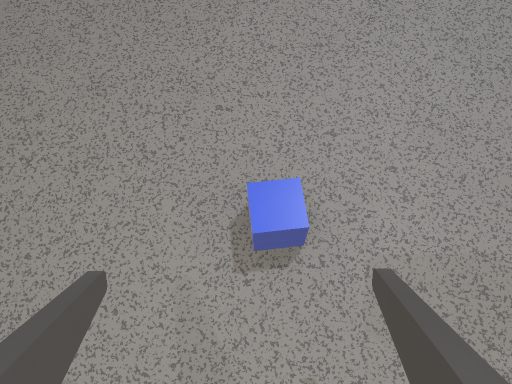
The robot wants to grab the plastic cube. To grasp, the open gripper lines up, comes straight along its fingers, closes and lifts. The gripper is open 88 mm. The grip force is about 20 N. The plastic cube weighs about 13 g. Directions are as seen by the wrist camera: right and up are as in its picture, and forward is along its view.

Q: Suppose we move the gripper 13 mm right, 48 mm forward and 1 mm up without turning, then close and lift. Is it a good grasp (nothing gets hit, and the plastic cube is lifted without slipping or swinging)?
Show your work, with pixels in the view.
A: Open fingertips: [176, 253] and [371, 251]
Their height above the table: 13 mm
Way in: clear.
Between the pads: nothing. They close 4 mm short of it.
Answer: No
